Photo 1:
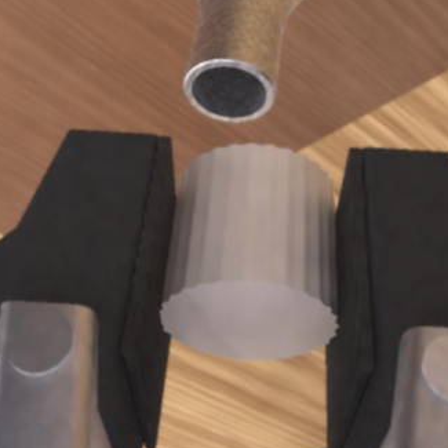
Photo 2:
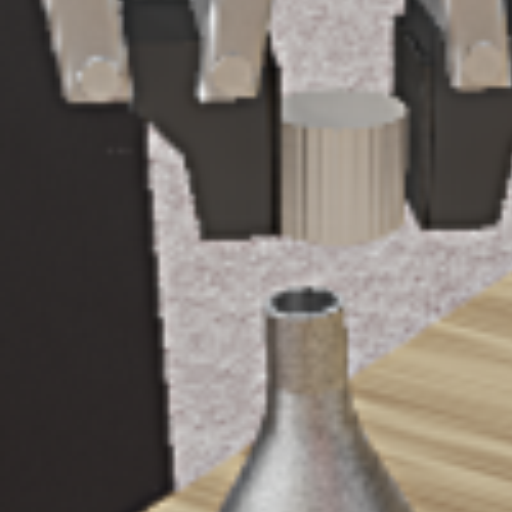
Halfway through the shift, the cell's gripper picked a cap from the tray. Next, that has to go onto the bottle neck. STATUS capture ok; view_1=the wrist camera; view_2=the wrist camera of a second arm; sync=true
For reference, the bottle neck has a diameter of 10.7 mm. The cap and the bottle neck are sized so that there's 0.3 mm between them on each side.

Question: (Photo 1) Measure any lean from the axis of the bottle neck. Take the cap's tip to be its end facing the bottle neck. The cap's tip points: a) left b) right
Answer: a
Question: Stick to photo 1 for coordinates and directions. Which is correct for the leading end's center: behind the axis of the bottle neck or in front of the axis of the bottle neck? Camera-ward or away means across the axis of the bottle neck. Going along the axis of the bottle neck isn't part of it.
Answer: Behind
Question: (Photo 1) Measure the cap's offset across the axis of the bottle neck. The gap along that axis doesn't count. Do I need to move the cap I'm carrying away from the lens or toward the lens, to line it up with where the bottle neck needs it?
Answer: I need to move it toward the lens.
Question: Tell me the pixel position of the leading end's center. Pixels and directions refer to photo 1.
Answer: (256, 192)
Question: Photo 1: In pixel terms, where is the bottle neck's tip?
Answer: (229, 93)
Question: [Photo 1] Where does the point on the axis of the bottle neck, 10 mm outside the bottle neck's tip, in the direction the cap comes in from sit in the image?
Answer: (217, 162)
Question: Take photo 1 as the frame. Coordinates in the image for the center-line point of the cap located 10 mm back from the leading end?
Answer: (250, 277)
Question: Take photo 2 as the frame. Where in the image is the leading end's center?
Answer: (337, 221)
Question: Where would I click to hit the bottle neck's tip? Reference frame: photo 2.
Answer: (304, 301)
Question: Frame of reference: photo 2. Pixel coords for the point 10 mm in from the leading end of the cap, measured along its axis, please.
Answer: (337, 144)
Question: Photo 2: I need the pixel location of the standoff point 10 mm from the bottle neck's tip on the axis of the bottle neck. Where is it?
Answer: (300, 228)
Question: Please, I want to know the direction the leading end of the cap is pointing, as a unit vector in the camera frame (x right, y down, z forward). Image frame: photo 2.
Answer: [0.03, 0.91, 0.42]
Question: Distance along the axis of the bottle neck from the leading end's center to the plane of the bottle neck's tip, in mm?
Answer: 11.5 mm
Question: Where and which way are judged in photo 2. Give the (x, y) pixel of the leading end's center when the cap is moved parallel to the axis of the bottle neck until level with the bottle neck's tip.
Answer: (340, 305)
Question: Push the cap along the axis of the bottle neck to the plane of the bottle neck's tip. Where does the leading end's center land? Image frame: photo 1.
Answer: (265, 110)
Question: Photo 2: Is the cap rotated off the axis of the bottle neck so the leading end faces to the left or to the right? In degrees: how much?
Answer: Left, 3°
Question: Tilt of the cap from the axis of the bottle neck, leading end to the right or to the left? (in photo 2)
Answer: Left
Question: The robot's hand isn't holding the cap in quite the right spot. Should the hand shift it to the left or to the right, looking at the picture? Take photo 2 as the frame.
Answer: It should shift it to the left.
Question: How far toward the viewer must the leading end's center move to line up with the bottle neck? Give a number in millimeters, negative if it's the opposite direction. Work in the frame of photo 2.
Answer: -1.9
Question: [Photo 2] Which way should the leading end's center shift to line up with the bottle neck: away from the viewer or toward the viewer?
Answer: Away
